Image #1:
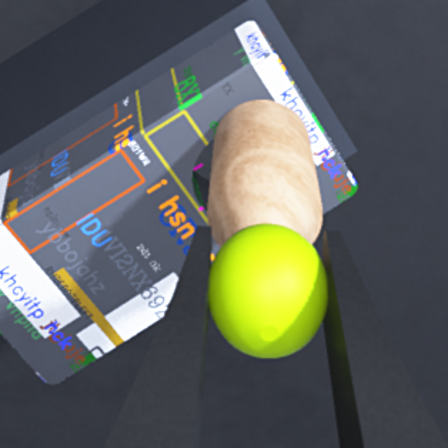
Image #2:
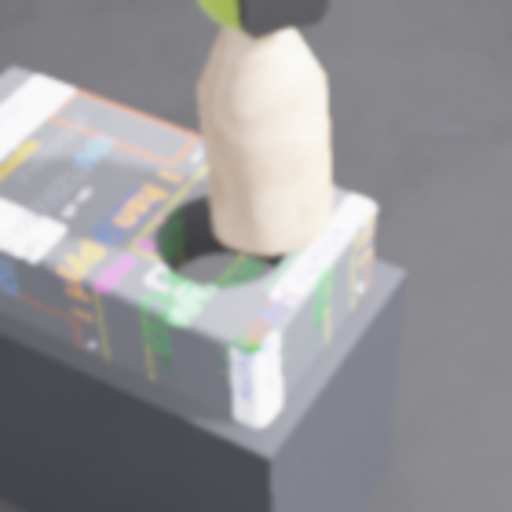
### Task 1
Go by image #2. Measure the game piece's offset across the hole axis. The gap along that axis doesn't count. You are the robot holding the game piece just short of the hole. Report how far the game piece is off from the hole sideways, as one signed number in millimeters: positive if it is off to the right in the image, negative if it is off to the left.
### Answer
+9.2 mm
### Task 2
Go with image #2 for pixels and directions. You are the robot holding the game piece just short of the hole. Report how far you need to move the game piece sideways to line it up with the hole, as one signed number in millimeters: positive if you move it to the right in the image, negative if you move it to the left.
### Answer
-9.2 mm
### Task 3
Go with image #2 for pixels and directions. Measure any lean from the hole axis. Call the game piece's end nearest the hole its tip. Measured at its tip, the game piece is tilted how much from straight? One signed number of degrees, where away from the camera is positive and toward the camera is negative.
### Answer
-12°
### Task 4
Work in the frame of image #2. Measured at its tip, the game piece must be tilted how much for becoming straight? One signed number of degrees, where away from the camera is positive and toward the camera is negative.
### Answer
+12°
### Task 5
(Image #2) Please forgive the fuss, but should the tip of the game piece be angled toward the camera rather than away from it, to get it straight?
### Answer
No
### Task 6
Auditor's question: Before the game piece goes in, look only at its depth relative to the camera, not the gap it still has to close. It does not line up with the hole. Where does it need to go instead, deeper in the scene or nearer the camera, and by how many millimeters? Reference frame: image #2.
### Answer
Nearer the camera, 1.3 mm
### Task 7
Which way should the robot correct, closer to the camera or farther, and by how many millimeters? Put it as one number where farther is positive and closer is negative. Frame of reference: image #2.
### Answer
-1.3 mm
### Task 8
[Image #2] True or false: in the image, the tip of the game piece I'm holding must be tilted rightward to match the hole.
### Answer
False
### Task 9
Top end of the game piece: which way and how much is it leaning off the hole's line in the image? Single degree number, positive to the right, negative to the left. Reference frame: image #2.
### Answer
-3°
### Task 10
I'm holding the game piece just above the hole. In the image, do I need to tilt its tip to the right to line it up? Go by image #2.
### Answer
No
